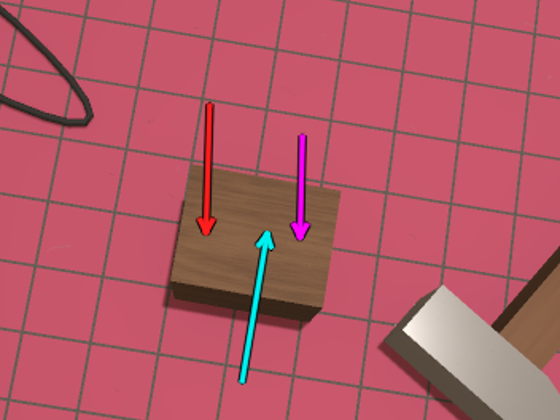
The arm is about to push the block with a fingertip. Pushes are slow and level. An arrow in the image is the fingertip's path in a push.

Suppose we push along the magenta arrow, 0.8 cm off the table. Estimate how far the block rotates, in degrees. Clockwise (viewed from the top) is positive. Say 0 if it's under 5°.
33
